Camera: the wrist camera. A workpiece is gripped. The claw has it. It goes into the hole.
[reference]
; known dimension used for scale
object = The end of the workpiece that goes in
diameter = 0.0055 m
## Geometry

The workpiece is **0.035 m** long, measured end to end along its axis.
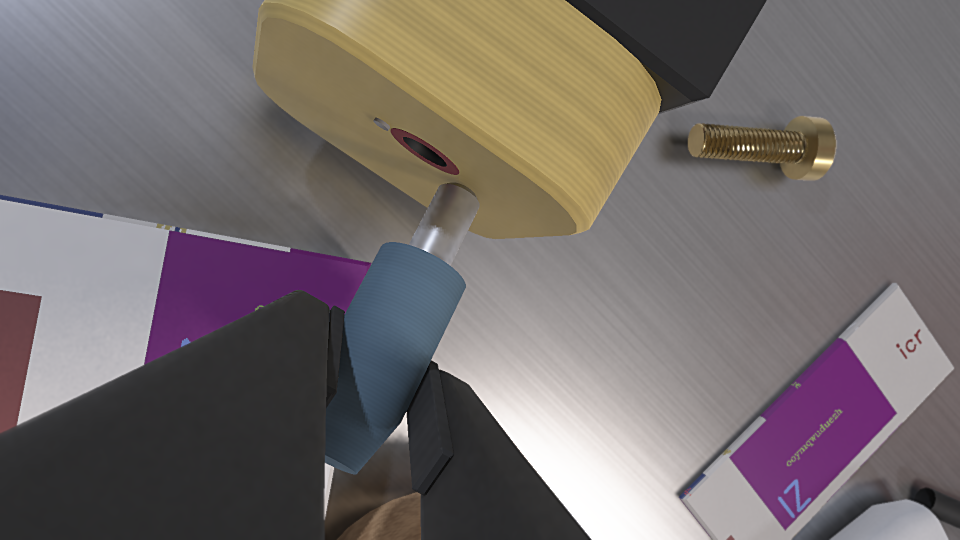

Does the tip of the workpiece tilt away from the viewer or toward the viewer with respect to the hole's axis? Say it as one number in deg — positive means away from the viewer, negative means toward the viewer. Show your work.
If it were straight, the workpiece would be seen about 79° from end-on
It's seen about 65° from end-on
Its rear end leans 79 - 65 = 14° toward the viewer, so its tip points away from the viewer
Answer: +14
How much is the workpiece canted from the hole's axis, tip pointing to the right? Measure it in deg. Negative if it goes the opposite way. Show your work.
Tip at (461, 191)
30 mm back along its center line: (348, 415)
If it were straight, that would be at (327, 406)
The difference has a component of 19.6 px to the right
At about 8.91 px/mm, that's 19.6 / 8.91 = 2.2 mm
Its rear end leans asin(2.2 / 30) = 4° that way, so its tip points to the left
Answer: -4
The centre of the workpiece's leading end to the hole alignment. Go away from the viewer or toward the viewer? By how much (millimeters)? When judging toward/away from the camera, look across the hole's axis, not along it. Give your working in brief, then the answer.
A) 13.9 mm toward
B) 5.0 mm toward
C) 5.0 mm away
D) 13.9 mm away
Tip at (461, 191), hole at (424, 151)
Gap along the axis ≈ 0.6 mm
Pushed straight in, it lands at (464, 187)
Its miss has a component of 8.8 px away from the viewer
Scale that way ≈ 1.76 px/mm
Offset = 8.8 / 1.76 = 5.0 mm
Answer: B
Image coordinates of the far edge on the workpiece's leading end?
(457, 197)
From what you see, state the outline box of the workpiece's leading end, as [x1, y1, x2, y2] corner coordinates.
[447, 182, 476, 201]
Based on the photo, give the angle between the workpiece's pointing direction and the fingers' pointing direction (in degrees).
57
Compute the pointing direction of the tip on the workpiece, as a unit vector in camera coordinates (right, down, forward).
[0.40, -0.84, 0.36]
